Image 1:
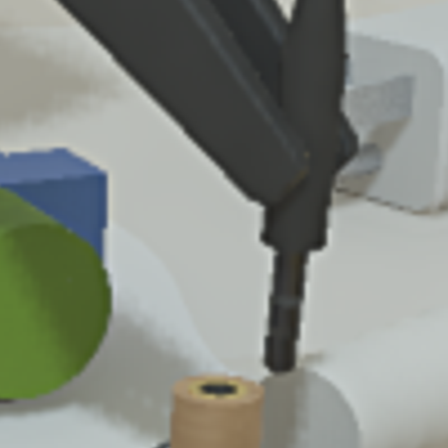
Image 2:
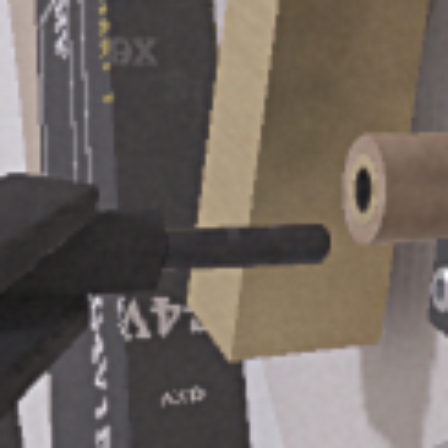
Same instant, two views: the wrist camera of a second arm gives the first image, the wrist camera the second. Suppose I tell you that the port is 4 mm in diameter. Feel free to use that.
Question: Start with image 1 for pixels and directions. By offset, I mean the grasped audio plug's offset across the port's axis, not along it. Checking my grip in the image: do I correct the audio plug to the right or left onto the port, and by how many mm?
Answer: Left, 6.1 mm
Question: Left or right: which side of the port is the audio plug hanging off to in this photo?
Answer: right
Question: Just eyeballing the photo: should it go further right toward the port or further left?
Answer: It should go further left.
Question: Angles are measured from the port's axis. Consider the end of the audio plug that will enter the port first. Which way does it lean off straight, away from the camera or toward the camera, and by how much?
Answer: Away from the camera, 3°
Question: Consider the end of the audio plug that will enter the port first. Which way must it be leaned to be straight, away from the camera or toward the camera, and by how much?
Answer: Toward the camera, 3°
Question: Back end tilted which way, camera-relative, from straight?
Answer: Toward the camera.
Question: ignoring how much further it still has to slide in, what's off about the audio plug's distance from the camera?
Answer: it's too far
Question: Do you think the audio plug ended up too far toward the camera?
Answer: No
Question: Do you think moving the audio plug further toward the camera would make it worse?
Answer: No
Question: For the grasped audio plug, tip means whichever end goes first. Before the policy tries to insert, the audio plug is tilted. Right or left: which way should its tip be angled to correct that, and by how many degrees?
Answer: Right, 2 degrees
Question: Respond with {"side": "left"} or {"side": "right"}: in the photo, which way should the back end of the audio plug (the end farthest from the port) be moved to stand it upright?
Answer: {"side": "left"}
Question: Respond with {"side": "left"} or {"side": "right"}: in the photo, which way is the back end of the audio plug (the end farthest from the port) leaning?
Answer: {"side": "right"}
